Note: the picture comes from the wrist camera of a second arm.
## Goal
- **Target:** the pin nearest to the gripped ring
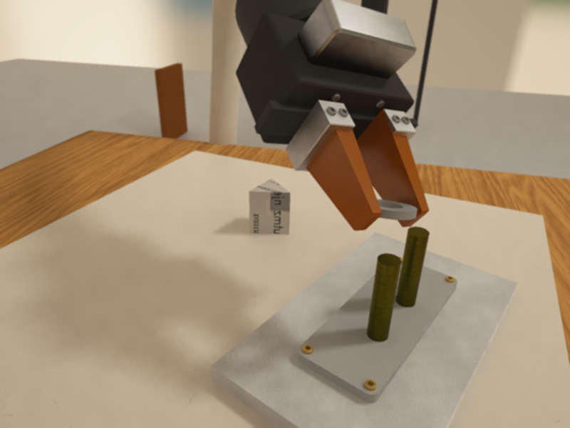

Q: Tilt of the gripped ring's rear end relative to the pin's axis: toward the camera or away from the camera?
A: away
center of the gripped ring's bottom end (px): [386, 213]
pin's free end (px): [389, 259]
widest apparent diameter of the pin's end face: 24 px
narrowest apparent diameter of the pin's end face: 13 px
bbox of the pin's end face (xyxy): [377, 253, 401, 266]
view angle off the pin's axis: 58.0°
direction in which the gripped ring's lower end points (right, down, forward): [-0.09, 0.97, 0.22]
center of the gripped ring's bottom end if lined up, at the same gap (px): [396, 214]
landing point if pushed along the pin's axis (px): [380, 258]
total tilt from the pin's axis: 14.9°
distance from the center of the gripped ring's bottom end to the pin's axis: 5 mm
